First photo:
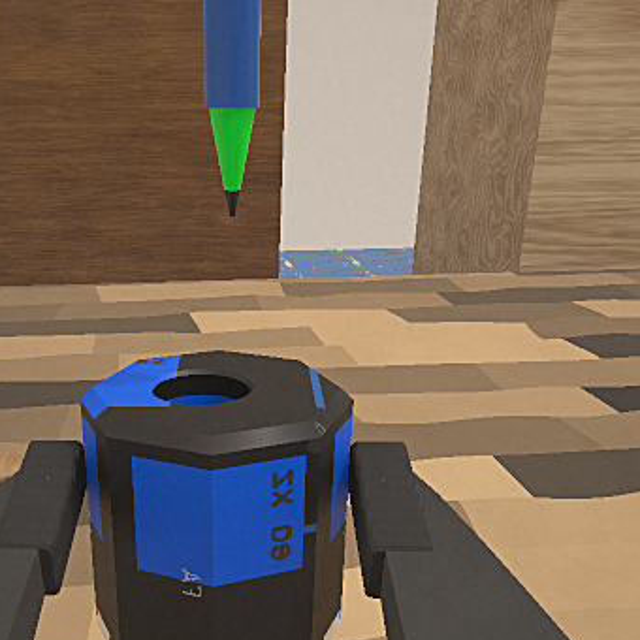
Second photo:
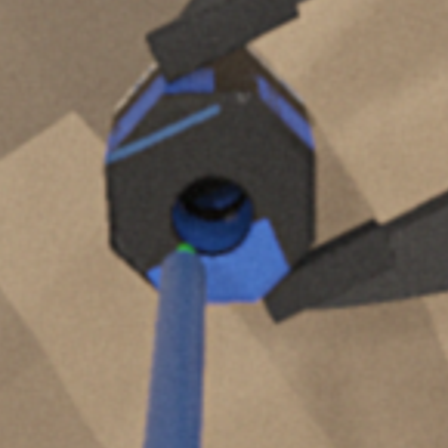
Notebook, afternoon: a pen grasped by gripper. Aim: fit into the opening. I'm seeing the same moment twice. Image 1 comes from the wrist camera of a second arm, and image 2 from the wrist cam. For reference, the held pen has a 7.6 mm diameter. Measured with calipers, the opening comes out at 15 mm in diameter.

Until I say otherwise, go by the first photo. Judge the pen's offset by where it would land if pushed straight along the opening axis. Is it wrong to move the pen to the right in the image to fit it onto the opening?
Yes
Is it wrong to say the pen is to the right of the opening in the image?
No
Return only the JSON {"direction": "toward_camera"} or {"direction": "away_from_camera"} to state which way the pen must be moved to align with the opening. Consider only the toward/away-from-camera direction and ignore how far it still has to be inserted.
{"direction": "toward_camera"}
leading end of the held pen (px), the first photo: (232, 215)
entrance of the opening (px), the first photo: (200, 386)
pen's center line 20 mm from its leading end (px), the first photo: (232, 65)
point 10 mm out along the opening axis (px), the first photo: (199, 323)
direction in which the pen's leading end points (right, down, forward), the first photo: [0.01, 0.91, 0.42]
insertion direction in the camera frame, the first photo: [0.01, 0.90, 0.43]
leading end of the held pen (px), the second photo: (185, 244)
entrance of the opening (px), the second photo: (212, 218)
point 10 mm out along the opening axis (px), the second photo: (213, 235)
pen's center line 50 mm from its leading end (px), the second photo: (178, 355)
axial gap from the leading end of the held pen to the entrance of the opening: 25.2 mm
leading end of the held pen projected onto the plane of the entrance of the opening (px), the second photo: (187, 202)
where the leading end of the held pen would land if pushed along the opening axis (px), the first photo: (232, 379)
